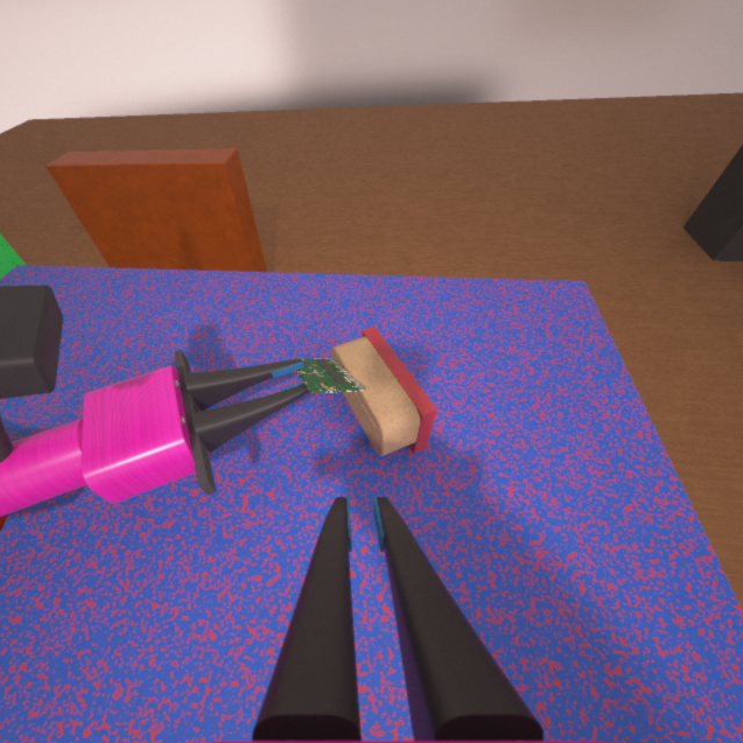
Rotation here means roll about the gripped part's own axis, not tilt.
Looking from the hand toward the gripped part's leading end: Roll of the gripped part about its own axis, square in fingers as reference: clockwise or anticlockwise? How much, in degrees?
Anticlockwise, 22°
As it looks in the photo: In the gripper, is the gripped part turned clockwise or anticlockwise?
Anticlockwise
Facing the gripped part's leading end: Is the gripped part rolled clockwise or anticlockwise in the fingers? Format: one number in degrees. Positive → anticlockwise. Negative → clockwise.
-22
